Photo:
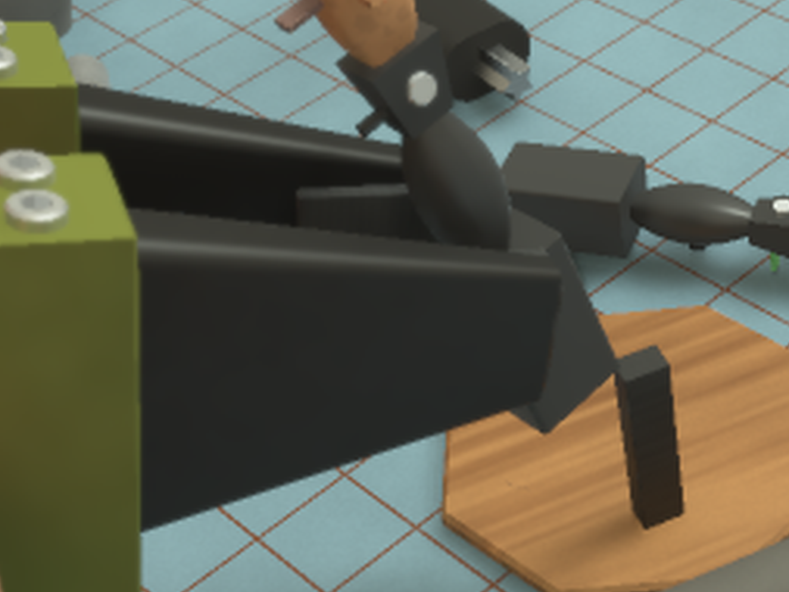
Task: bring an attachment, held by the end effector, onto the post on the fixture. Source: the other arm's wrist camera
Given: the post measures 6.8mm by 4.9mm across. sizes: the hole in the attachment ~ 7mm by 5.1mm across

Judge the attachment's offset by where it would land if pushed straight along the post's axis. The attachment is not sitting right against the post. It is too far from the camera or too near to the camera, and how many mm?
Too near to the camera, by 3.9 mm.

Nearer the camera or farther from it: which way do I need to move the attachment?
Farther from it.

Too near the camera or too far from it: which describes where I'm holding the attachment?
Too near the camera.

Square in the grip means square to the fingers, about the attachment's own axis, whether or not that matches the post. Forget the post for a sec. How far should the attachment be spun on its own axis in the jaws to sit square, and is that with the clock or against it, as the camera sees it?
18 degrees with the clock

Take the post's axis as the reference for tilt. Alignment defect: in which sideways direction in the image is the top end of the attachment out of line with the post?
Left

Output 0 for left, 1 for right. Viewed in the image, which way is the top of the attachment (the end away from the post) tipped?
0

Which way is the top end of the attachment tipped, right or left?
It's tipped left.

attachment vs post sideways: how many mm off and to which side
11.8 mm, left

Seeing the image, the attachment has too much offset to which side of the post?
The left

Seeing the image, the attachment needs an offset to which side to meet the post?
The right

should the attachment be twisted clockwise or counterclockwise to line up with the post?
clockwise
